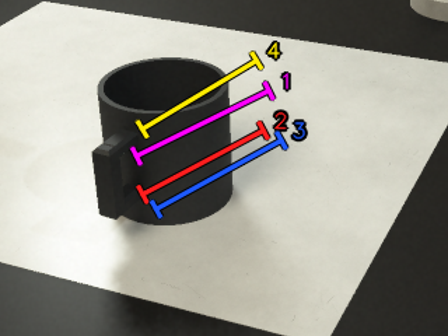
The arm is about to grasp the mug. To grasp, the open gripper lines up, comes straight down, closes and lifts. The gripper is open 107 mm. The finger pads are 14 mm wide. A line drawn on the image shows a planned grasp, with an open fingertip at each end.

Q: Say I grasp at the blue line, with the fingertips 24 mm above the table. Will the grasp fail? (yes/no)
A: yes
